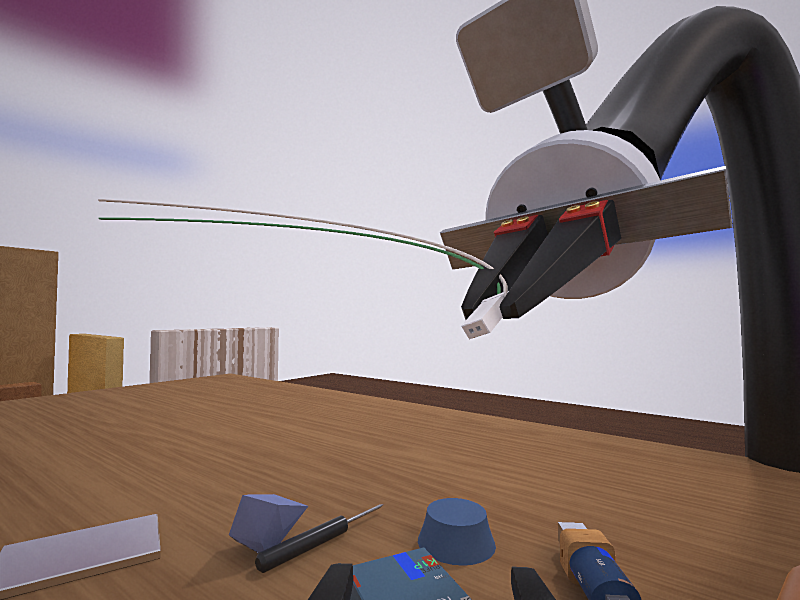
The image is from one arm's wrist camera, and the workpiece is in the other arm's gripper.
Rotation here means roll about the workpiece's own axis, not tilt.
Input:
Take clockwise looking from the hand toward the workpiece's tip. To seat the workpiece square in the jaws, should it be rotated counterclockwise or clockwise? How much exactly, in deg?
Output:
15° counterclockwise
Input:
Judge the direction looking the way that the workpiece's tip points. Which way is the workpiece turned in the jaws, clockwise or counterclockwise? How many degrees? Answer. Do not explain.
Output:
15° clockwise
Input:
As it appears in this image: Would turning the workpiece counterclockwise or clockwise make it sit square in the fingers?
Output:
clockwise
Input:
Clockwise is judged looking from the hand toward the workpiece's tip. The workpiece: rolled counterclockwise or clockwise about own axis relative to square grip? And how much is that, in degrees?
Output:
15° clockwise
